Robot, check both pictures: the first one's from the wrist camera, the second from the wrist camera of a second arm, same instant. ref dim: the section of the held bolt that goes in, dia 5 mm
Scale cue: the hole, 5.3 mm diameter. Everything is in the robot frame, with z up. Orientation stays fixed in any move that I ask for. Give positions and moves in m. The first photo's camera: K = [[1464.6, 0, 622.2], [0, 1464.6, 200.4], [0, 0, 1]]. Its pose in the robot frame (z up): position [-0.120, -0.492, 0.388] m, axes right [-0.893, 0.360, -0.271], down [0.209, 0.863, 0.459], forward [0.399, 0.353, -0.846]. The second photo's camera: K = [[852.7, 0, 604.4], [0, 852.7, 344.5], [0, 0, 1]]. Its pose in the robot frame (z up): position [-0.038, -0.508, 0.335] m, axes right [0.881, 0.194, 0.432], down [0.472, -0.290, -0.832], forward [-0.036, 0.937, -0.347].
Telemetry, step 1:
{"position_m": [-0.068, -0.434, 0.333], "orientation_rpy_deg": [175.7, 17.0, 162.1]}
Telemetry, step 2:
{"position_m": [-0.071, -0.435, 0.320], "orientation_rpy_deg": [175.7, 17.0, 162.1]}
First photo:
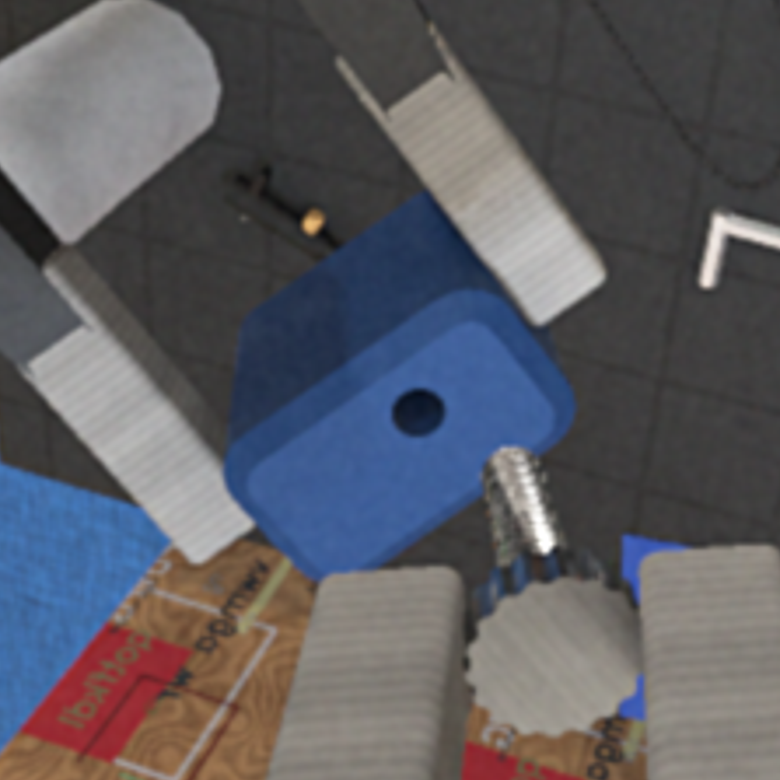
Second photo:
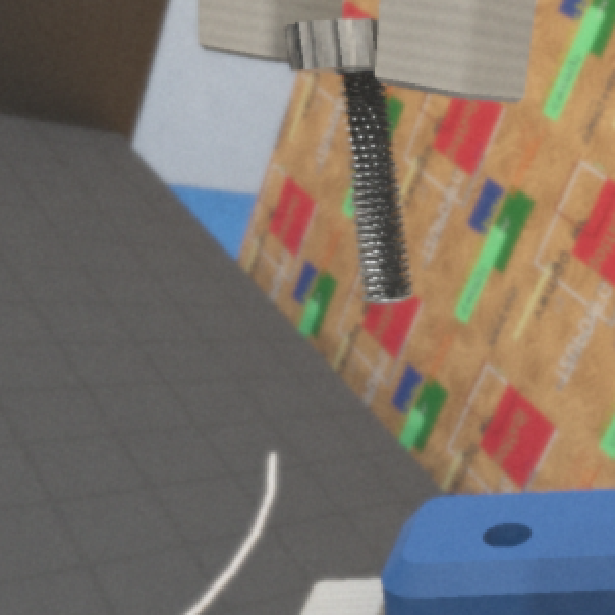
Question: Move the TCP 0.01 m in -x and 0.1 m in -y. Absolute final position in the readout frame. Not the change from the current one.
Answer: [-0.081, -0.535, 0.320]
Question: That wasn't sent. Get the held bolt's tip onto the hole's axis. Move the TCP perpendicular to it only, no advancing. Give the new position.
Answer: [-0.064, -0.430, 0.324]
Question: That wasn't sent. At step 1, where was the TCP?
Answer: [-0.068, -0.434, 0.333]
